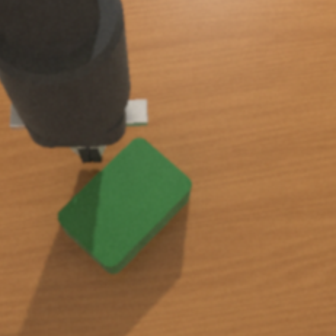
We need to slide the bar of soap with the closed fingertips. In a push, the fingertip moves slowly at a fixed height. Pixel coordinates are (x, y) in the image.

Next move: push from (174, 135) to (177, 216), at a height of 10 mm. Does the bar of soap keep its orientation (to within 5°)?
No.
